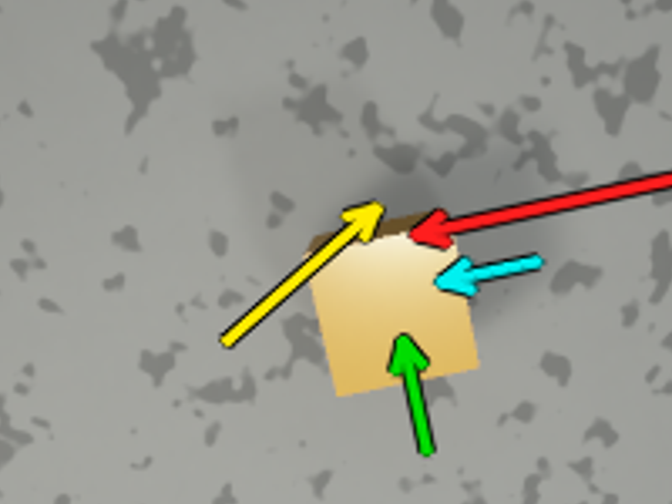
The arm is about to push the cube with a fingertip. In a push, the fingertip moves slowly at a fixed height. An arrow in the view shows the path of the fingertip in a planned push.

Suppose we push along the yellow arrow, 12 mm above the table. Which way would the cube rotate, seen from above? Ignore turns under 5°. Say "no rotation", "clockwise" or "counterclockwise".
clockwise
